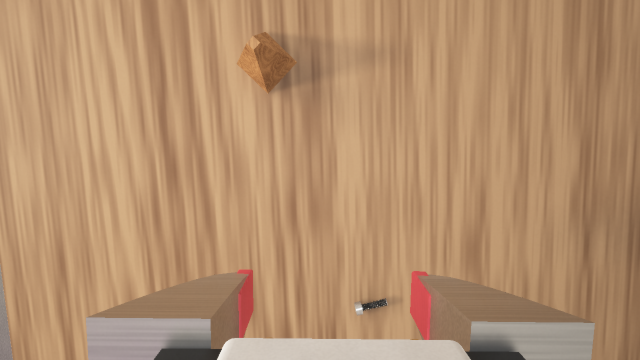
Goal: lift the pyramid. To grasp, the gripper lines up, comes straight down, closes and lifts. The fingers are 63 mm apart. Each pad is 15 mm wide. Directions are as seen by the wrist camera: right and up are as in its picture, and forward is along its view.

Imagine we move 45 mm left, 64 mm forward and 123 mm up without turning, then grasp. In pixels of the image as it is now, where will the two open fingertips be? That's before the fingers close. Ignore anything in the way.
[195, 43] and [304, 45]

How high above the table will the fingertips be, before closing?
35 mm

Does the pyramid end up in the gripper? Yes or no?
Yes

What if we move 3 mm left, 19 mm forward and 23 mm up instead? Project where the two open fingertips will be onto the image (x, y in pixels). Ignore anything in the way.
[254, 227] and [392, 228]

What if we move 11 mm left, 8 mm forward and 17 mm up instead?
[229, 244] and [378, 245]
